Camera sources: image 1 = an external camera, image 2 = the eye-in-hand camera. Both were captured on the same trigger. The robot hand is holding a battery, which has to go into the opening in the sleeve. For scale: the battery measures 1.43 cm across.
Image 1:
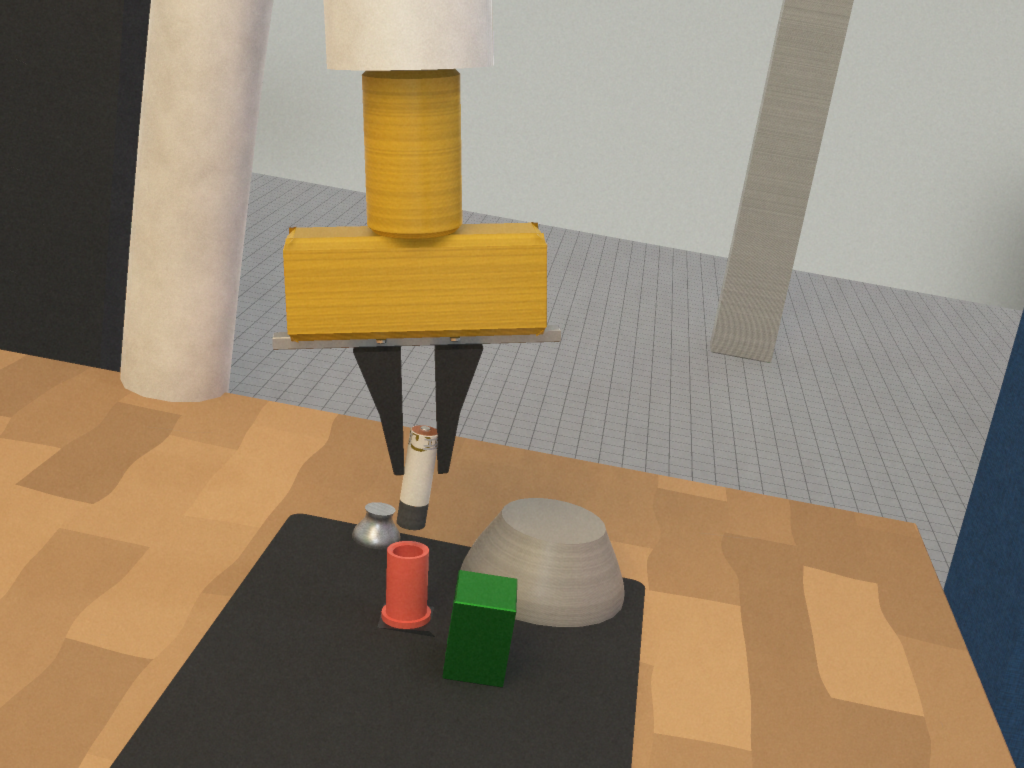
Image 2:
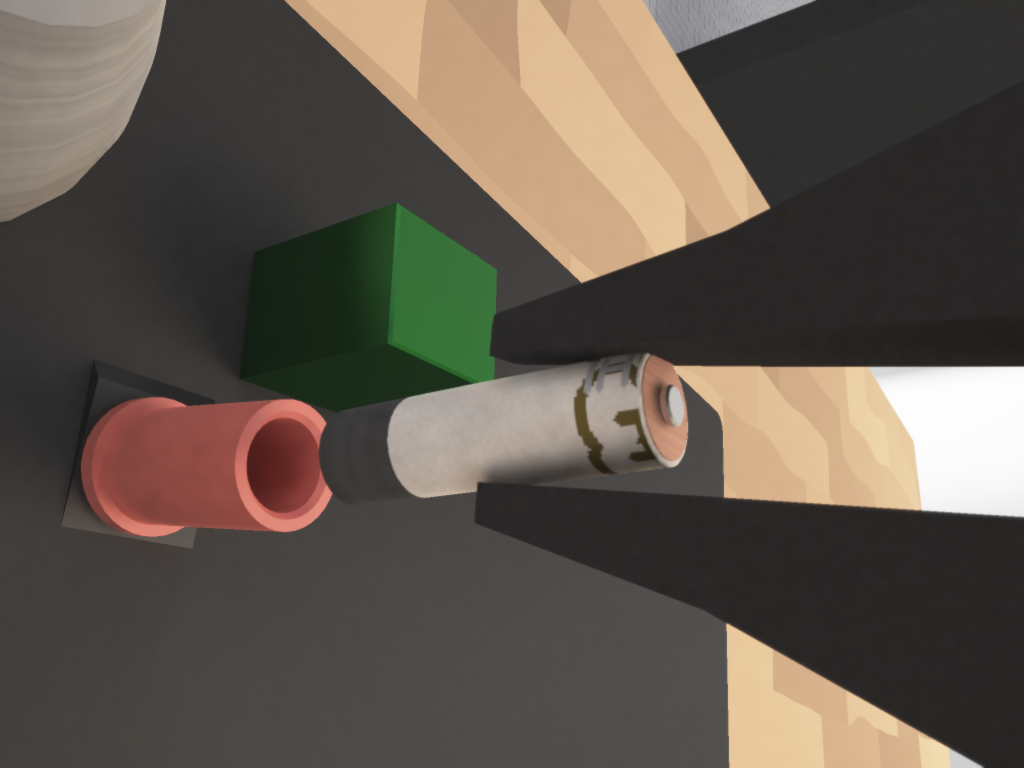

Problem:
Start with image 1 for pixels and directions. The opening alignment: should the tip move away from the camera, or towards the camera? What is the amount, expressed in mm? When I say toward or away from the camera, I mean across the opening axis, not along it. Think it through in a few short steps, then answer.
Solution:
Image 1: tip at (410, 524), opening at (408, 549)
Image 2: tip at (352, 457), opening at (289, 465)
Let g be the gap along the axis, d the offset away from image 1's camera, and s the offset to the right in image 1
s ≈ 0.9 mm
In image 1 it looks 12.4 mm out along the axis: 0.9 g + 0.43 d = 12.4
In image 2 it looks 8.9 mm out along the axis: 0.66 g - 0.74 d + 0.1 s = 8.9
Solving: g = 13.6 mm, d = 0.3 mm
Answer: towards, 0.3 mm

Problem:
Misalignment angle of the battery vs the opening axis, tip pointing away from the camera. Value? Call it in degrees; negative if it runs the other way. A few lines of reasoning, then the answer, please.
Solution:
If it were straight, the battery would be seen about 66° from end-on
It's seen about 65° from end-on
Its tail end leans 66 - 65 = 1° towards the camera, so its tip points away from the camera
Answer: 1
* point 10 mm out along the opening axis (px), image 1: (408, 531)
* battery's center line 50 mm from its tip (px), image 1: (425, 430)
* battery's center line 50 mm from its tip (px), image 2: (666, 406)
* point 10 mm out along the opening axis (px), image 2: (335, 464)
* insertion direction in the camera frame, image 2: [-0.83, 0.05, 0.55]
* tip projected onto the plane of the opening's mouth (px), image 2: (288, 458)
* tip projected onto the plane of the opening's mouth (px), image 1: (410, 549)
